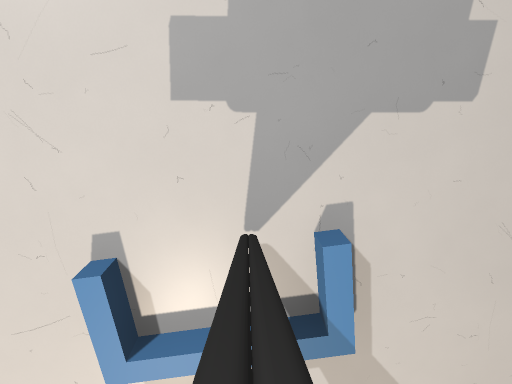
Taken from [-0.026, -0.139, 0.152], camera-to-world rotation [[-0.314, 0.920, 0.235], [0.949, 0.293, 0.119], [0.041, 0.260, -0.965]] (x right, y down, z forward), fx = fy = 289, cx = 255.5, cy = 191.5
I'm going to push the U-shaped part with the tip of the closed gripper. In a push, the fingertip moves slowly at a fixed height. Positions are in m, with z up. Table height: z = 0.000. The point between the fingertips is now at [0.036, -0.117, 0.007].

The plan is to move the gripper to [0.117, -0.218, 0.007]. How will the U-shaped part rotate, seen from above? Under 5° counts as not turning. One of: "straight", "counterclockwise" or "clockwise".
counterclockwise
